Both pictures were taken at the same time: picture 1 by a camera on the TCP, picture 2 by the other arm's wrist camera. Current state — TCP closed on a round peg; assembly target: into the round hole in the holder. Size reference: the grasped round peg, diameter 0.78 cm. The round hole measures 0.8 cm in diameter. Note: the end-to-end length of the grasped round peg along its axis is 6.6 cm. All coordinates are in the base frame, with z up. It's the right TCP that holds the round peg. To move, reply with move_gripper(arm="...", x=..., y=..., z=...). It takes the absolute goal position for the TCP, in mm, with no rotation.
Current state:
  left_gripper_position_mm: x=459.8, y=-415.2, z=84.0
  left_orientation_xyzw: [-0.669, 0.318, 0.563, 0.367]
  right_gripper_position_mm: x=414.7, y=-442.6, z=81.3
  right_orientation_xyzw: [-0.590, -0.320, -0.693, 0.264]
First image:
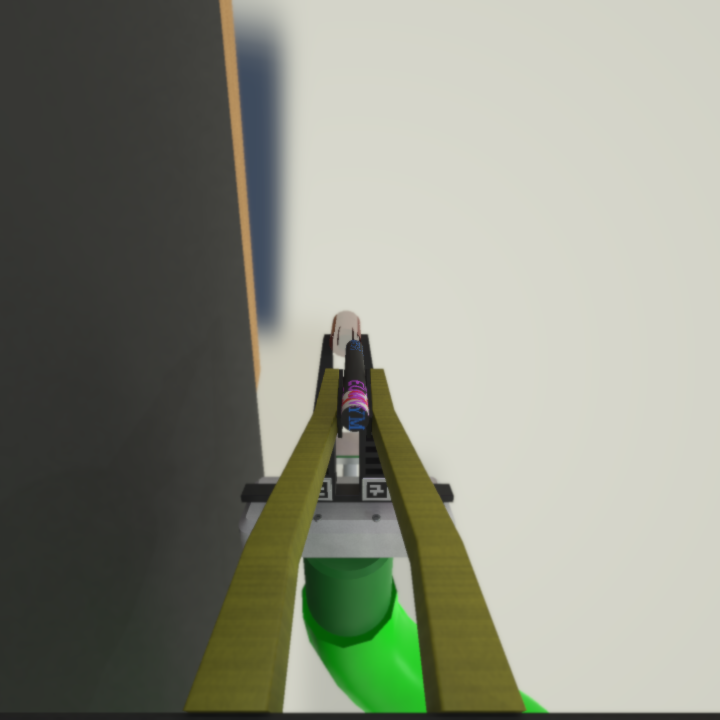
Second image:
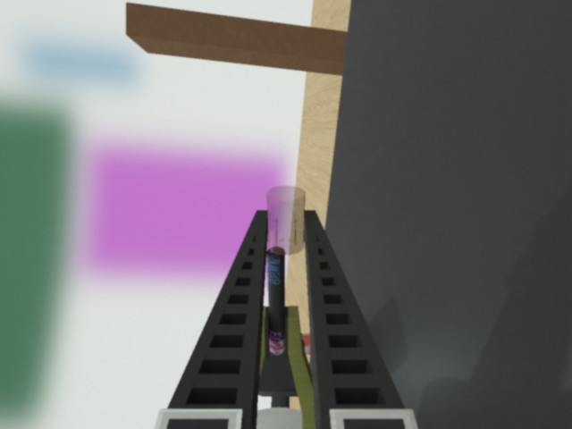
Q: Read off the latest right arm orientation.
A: [-0.590, -0.320, -0.693, 0.264]
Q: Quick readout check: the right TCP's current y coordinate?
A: -442.6
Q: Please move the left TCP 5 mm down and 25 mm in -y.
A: move_gripper(arm="left", x=459.8, y=-440.2, z=79.0)
